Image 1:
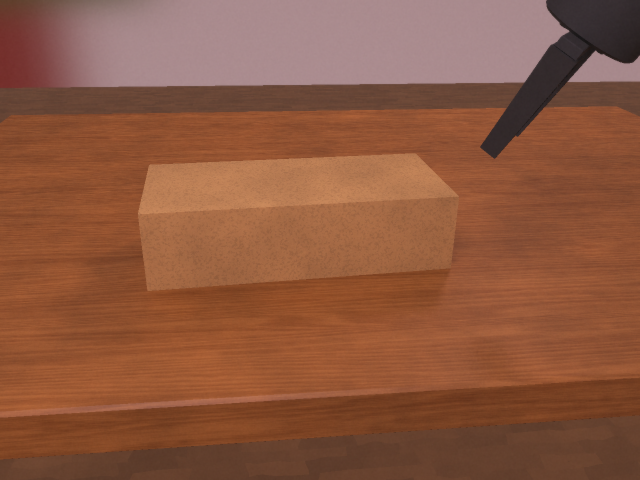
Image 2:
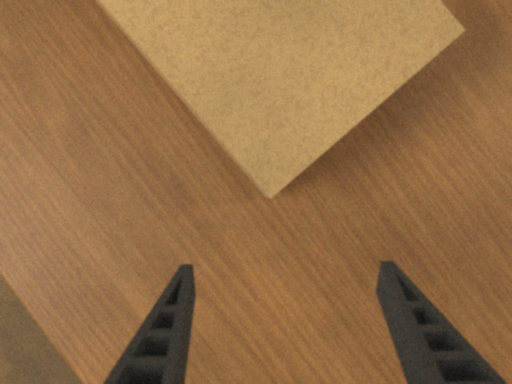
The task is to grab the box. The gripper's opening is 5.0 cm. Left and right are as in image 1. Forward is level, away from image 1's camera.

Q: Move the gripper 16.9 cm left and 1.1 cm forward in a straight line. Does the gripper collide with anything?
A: No
